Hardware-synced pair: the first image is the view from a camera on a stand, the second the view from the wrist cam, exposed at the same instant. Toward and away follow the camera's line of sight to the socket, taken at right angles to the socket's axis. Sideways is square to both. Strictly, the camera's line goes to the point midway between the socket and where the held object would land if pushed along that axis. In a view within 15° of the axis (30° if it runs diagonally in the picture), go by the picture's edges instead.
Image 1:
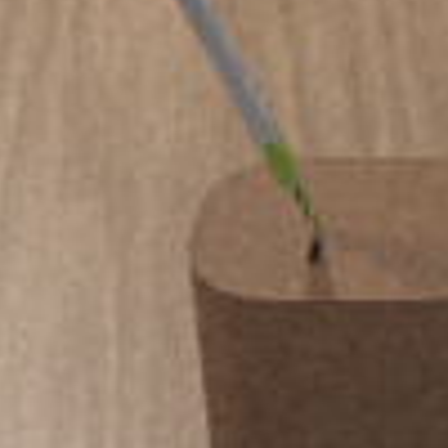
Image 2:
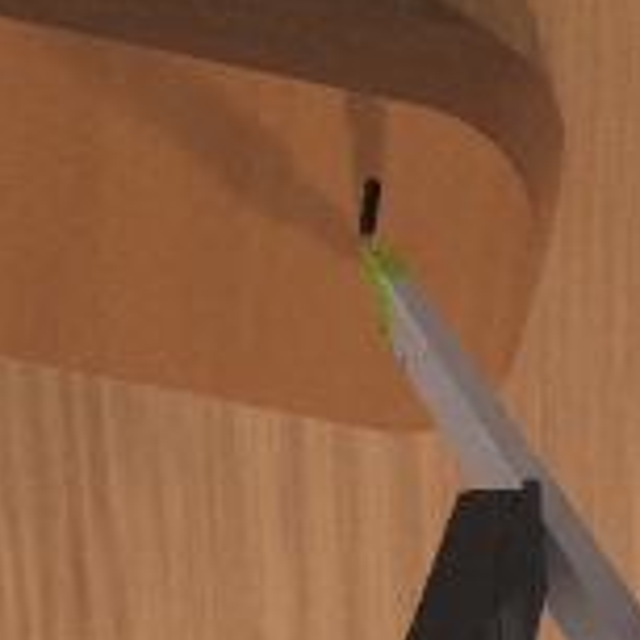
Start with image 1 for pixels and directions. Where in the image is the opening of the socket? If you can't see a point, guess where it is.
(315,250)

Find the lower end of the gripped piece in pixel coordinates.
(318,228)

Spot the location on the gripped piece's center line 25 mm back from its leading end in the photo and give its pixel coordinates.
(211,34)

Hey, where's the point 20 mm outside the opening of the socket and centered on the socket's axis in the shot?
(302,84)

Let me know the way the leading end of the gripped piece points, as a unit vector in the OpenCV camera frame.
[0.37, 0.82, 0.44]

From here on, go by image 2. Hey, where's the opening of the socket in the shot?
(369,207)

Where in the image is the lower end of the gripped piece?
(364,253)

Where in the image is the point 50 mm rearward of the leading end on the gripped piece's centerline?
(544,535)

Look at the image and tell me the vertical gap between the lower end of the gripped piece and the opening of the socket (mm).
0.3 mm

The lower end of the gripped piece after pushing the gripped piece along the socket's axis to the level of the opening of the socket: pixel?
(364,252)

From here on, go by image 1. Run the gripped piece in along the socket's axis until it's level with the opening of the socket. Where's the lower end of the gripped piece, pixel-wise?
(319,230)

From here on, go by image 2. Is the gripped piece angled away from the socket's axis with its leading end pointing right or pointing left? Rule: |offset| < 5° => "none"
Left

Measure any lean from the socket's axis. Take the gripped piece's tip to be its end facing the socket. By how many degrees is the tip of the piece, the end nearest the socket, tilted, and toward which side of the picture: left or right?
21° to the left

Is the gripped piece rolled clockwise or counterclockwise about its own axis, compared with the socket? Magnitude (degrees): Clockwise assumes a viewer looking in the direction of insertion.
Counterclockwise, 13°

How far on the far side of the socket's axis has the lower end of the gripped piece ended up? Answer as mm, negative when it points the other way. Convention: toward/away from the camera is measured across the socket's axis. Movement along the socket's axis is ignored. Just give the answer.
3.4

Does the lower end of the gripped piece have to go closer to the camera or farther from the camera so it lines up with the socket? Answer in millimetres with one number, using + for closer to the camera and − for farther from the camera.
3.4
